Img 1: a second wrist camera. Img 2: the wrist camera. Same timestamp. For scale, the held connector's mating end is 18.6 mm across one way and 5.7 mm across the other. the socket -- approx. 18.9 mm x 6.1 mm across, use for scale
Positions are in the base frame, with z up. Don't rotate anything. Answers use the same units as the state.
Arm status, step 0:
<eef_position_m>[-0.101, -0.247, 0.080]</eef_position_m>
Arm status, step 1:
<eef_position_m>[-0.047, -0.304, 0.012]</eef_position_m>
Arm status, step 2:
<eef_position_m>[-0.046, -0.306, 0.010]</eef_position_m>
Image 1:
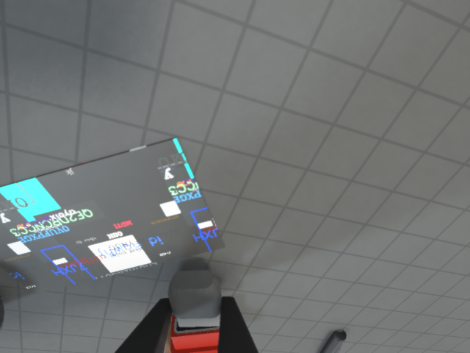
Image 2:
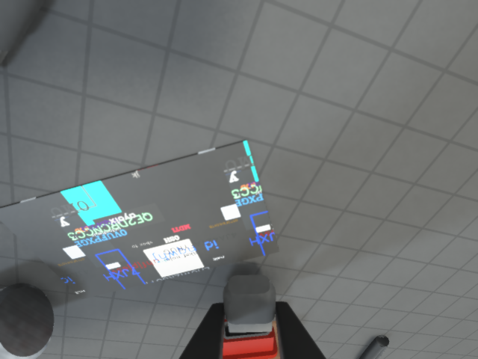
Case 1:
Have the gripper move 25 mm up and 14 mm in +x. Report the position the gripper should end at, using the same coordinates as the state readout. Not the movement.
[-0.032, -0.306, 0.035]

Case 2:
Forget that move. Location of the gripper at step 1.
[-0.047, -0.304, 0.012]
